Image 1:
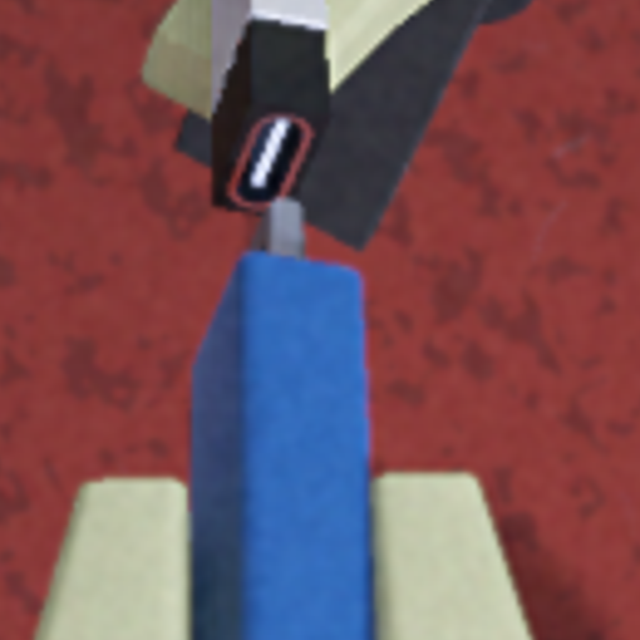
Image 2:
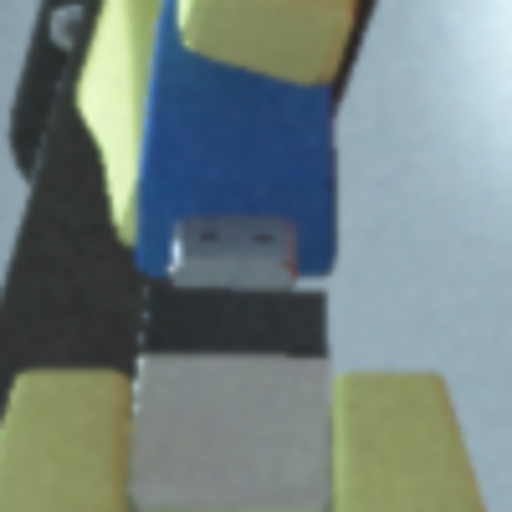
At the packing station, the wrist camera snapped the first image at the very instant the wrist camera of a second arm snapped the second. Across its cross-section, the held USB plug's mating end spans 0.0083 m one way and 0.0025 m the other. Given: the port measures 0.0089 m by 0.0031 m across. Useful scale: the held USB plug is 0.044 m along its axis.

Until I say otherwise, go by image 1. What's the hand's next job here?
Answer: It's lined up and straight, so guide it straight in.
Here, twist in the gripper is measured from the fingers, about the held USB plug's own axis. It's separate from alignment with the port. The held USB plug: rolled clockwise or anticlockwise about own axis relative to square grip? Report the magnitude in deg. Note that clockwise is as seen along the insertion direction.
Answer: Clockwise, 16°
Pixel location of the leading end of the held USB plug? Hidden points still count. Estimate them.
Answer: (272, 235)
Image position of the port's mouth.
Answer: (269, 162)
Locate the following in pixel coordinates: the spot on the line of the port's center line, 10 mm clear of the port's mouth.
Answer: (272, 276)
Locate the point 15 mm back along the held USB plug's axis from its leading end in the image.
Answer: (275, 421)
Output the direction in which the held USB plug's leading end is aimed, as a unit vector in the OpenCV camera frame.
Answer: [-0.02, -0.80, 0.60]
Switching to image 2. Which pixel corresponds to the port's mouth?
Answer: (236, 327)
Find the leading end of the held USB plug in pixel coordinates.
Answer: (234, 277)
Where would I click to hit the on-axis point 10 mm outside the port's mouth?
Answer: (239, 255)
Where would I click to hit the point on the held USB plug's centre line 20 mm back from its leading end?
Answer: (239, 151)
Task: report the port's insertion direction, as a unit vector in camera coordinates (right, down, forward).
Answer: [-0.02, 0.45, -0.89]
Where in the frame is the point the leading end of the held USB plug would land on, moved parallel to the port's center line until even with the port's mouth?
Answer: (232, 326)
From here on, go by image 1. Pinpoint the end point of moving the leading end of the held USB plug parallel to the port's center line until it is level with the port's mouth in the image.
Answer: (270, 159)
